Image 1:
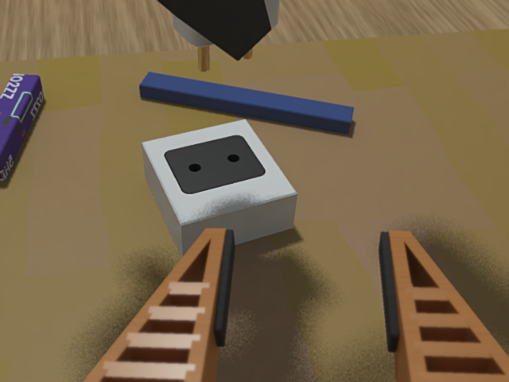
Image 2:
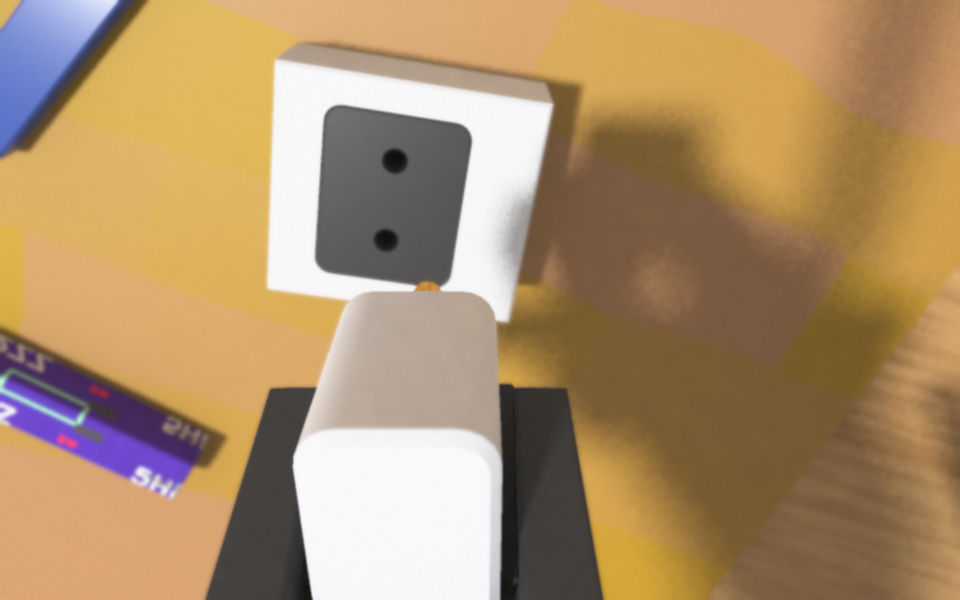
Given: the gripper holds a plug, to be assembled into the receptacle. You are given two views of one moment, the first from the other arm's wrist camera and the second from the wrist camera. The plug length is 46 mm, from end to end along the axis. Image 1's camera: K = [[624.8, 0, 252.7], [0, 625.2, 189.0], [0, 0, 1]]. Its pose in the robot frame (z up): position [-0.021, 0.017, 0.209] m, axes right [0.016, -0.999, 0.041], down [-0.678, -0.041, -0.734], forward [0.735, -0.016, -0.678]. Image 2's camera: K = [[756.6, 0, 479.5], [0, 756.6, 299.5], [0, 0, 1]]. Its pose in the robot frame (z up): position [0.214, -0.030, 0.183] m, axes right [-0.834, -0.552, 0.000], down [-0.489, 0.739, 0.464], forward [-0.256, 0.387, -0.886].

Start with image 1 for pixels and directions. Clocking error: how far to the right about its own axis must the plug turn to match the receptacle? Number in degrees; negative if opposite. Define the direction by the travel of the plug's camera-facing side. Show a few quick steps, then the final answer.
Across its tip, its midline runs from [199, 71] to [251, 55]
Matched to the receptacle, that would run from [197, 68] to [253, 57]
So it's rolled about 9° to the right
Final answer: -9

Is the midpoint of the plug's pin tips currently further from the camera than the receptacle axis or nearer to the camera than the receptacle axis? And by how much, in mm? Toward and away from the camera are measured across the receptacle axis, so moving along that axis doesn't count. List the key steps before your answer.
Image 1: tip at [225, 63], receptacle at [214, 162]
Image 2: tip at [429, 347], receptacle at [390, 201]
Let g be the gap along the axis, d the offset away from image 1's camera, and s the offset to the right in image 1
s ≈ 4.5 mm
In image 1 it looks 37.9 mm out along the axis: 0.76 g + 0.65 d - 0.01 s = 37.9
In image 2 it looks 12.3 mm across the axis (right is positive): -0.98 d + 0.2 s = 12.3
Solving: g = 59.9 mm, d = -11.6 mm
Final answer: nearer, 11.6 mm

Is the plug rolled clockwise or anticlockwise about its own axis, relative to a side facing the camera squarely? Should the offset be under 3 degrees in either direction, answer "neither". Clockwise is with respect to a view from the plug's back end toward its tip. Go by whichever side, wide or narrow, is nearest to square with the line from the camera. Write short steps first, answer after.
Across its tip, its midline runs from [199, 71] to [251, 55]
Square to the camera, that would run from [195, 62] to [256, 63]
So it's rolled about 31° anticlockwise
Final answer: anticlockwise

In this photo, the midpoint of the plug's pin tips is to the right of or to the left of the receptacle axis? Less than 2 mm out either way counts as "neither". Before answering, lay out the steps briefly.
Tip at [225, 63], receptacle at [214, 162]
Gap along the axis ≈ 59.6 mm
Pushed straight in, it lands at [224, 179]
Its miss has a component of 10.1 px to the right
Scale that way ≈ 2.21 px/mm
Offset = 10.1 / 2.21 = 4.6 mm
Final answer: right

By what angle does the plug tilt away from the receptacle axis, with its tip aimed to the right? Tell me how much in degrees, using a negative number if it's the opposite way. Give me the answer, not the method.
0
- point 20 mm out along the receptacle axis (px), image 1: [214, 128]
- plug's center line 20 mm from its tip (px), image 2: [420, 426]
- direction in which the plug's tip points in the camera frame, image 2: [0.00, -0.46, 0.89]
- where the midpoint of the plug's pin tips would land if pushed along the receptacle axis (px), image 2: [445, 210]

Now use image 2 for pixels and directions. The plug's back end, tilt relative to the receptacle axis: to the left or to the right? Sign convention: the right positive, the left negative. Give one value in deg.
0
